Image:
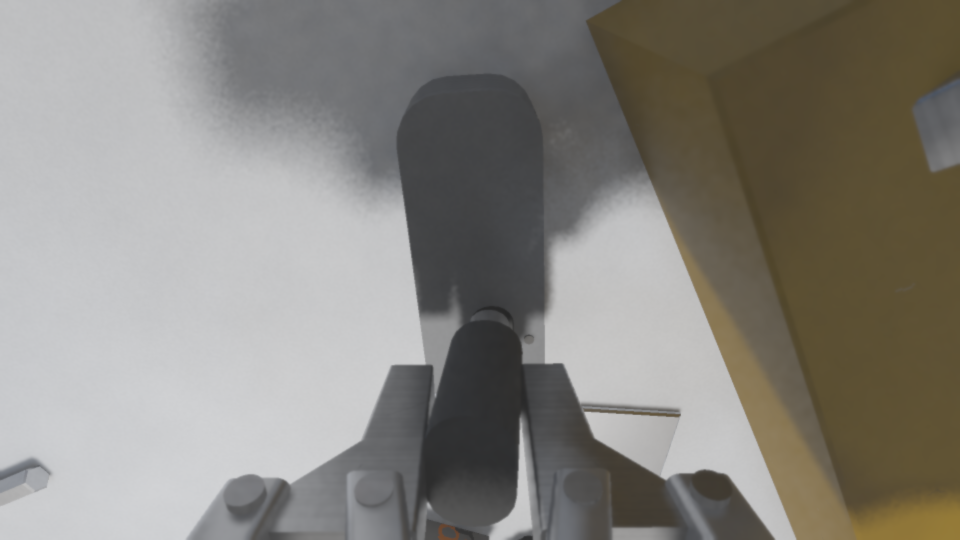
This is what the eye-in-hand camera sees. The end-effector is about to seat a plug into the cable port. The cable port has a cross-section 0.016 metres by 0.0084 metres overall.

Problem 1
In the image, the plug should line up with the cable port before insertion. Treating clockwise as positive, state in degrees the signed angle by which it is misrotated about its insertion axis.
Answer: +3°
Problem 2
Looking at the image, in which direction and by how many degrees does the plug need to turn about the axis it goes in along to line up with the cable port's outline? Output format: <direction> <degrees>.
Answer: counterclockwise 3
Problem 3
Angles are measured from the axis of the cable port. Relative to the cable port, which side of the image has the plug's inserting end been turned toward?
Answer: Right
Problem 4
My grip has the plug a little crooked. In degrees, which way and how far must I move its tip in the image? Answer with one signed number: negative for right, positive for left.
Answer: 5°
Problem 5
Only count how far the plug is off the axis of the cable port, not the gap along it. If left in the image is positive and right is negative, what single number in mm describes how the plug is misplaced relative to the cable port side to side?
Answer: +0.7 mm
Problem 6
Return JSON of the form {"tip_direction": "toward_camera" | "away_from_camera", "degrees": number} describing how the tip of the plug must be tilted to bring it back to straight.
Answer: {"tip_direction": "toward_camera", "degrees": 7}
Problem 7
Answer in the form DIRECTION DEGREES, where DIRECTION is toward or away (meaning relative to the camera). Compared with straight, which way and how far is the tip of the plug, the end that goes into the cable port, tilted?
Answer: away 7
